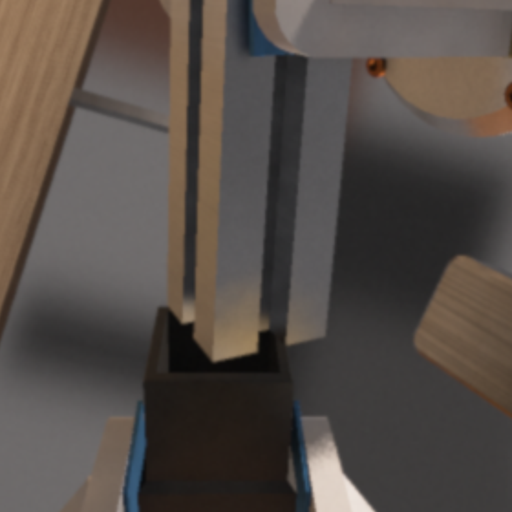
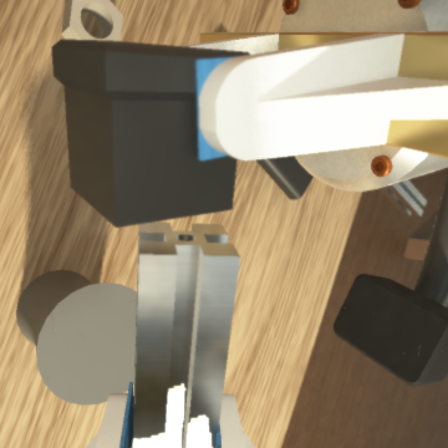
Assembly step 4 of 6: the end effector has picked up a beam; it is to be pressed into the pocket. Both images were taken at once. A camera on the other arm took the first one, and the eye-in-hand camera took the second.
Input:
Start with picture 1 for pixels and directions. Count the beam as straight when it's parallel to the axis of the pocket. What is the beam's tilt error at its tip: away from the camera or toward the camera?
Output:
The tip is off by 2° toward the camera.
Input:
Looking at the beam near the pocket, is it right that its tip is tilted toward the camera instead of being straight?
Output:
Yes
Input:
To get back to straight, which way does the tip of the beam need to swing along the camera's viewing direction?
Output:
Away from the camera
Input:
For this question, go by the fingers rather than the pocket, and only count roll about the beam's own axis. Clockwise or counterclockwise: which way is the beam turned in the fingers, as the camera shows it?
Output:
clockwise
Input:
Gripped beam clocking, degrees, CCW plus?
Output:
-5°
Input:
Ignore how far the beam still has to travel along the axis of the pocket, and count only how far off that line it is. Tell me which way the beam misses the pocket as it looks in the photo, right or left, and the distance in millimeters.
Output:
Right, 4.2 millimeters
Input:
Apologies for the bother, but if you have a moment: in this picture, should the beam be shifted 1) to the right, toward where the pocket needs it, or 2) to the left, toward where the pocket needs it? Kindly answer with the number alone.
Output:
2
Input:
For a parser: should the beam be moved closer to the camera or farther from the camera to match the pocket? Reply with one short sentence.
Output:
It should be moved farther from the camera.
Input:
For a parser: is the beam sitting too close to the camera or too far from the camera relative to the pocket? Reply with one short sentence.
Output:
It is too close to the camera.
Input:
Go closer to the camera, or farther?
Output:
Farther.
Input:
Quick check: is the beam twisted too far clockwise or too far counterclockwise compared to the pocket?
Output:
counterclockwise
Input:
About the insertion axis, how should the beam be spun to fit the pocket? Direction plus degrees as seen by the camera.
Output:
CW 25°
